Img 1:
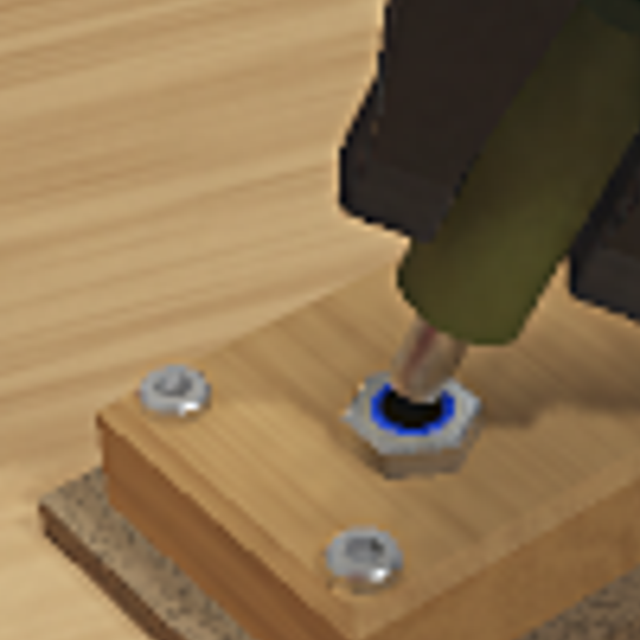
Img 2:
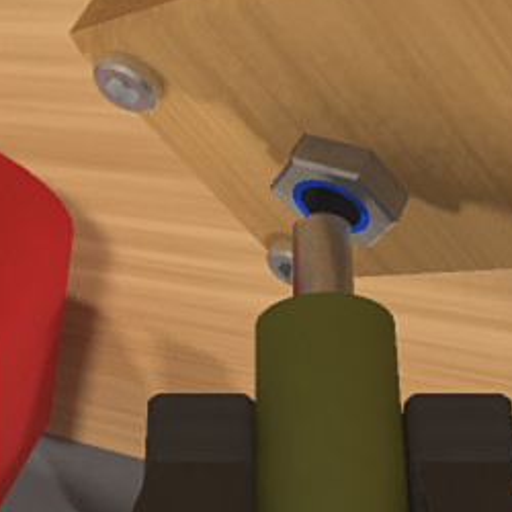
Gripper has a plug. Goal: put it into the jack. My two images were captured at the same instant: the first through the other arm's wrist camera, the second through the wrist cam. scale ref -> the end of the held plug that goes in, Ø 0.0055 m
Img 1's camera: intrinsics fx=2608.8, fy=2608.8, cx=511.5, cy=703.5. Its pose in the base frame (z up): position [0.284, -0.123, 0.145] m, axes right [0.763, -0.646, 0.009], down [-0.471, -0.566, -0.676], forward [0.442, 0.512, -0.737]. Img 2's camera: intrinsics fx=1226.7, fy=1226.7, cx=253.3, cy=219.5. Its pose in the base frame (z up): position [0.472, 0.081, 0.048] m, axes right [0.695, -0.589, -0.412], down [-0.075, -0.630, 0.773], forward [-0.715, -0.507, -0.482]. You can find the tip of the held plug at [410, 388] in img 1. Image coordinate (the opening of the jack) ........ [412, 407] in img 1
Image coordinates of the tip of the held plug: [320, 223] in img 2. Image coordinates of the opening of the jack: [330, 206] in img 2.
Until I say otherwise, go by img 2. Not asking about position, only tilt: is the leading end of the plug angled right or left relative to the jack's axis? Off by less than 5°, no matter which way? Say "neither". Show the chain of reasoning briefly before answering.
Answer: Leading end at [320, 223]
20 mm back along its center line: [328, 422]
If it were straight, that would be at [229, 406]
The difference has a component of 95.0 px right
At about 11.96 px/mm, that's 95.0 / 11.96 = 7.9 mm
Its tail end leans asin(7.9 / 20) = 23° that way, so its leading end points left
=> left
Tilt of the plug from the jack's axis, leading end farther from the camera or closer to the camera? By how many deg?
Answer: farther, 7°
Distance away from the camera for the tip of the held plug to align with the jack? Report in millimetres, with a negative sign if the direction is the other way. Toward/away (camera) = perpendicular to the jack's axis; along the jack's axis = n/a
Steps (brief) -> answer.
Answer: Img 2: leading end at [320, 223], jack at [330, 206]
Img 1: leading end at [410, 388], jack at [412, 407]
Let g be the gap along the axis, d the offset away from img 2's camera, and s the offset to the right in img 2
s ≈ -0.2 mm
In img 2 it looks 1.8 mm out along the axis: 0.86 g + 0.52 d = 1.8
In img 1 it looks 1.7 mm out along the axis: 0.76 g - 0.64 d - 0.15 s = 1.7
Solving: g = 2.1 mm, d = -0.1 mm
=> 0.1
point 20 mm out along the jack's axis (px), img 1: [407, 229]
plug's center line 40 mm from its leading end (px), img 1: [606, 32]
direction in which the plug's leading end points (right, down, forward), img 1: [-0.42, 0.64, 0.64]
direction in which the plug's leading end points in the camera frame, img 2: [0.00, -0.83, 0.56]
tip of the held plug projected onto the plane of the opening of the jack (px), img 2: [329, 205]
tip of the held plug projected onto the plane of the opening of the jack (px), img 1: [411, 406]
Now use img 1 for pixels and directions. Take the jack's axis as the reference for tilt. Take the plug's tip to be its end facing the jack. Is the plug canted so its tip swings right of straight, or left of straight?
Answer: Left
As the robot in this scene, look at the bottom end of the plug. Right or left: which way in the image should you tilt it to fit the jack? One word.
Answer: right
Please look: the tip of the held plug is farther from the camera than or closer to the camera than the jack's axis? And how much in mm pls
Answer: farther, 0.2 mm
